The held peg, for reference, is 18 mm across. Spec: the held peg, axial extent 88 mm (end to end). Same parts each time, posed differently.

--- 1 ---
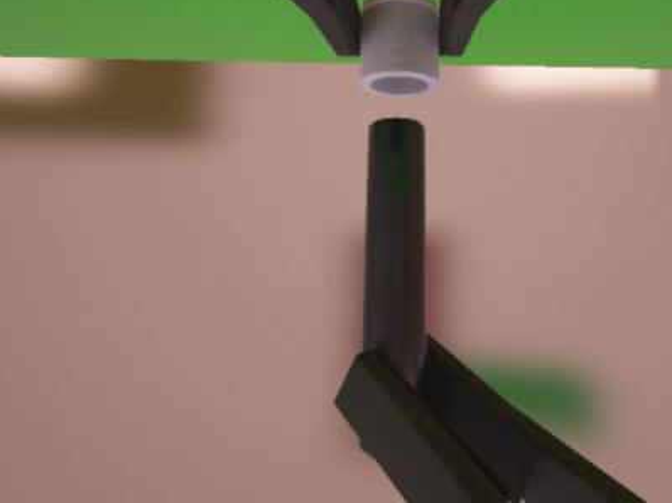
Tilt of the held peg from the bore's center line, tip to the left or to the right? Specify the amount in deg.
0.0°
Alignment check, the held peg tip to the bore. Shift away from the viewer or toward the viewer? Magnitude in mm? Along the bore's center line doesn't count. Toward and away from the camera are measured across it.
5 mm toward
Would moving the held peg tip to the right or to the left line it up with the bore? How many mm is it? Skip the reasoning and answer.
1 mm right
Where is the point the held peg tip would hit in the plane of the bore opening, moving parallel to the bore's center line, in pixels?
(397, 90)
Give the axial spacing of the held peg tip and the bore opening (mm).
11

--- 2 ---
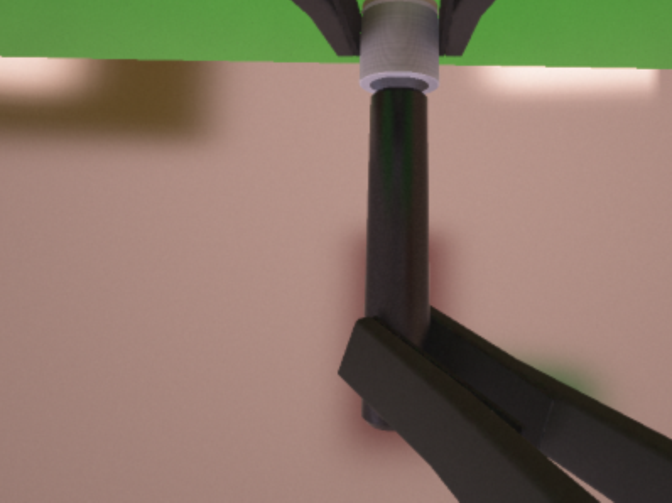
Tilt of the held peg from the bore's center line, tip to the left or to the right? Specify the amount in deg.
0.0°
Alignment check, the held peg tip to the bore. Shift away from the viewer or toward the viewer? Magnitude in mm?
0 mm
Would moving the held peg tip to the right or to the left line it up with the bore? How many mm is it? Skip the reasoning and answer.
0 mm
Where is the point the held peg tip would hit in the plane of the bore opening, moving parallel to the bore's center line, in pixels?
(399, 85)
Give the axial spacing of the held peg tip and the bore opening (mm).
3
